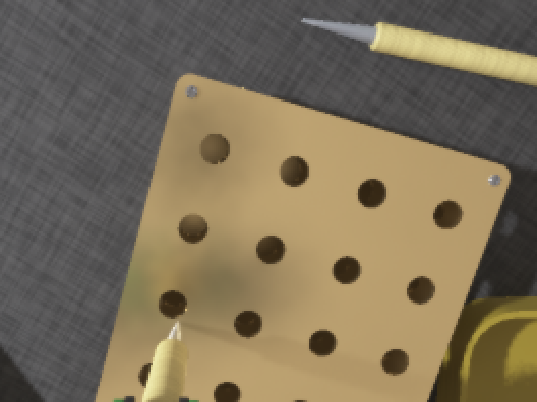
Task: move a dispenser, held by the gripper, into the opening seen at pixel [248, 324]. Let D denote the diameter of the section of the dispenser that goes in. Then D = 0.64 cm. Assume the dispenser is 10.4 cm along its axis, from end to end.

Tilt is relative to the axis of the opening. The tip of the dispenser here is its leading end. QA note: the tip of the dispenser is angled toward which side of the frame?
Right

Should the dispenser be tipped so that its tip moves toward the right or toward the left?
Its tip should move toward the left.

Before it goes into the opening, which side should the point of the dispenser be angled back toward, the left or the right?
It should be angled back toward the left.

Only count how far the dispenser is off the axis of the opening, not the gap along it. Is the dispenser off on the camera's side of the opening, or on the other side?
the camera's side

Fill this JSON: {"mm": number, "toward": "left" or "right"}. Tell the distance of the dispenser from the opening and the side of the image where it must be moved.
{"mm": 24.7, "toward": "right"}
